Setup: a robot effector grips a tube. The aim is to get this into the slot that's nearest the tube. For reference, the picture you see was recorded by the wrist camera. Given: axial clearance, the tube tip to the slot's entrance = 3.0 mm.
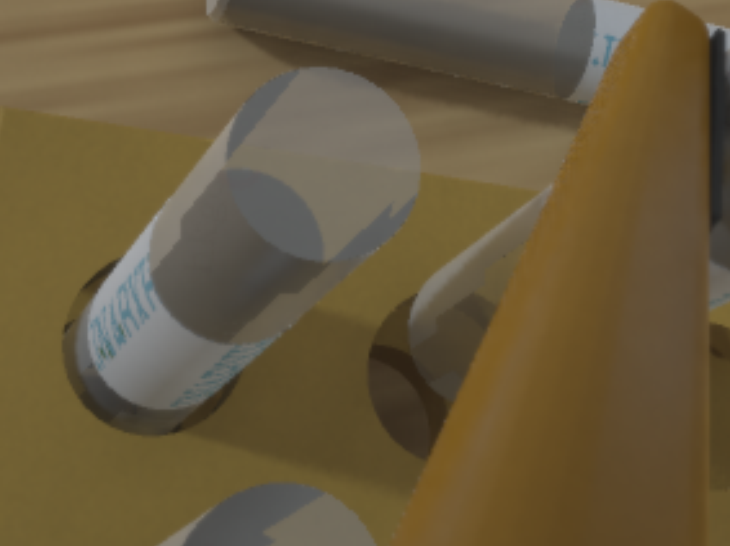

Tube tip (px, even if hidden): x=477, y=332
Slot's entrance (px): x=450, y=374
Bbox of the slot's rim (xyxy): [367, 287, 529, 464]
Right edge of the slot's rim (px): x=529, y=383
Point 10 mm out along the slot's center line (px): x=489, y=348
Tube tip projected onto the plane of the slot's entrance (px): x=465, y=340

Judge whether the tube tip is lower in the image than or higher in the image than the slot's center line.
Higher

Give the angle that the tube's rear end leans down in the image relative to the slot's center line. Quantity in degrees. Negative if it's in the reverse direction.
6

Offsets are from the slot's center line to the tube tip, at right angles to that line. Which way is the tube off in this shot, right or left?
It's off to the right.

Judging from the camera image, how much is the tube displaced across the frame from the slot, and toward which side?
1.3 mm toward the right
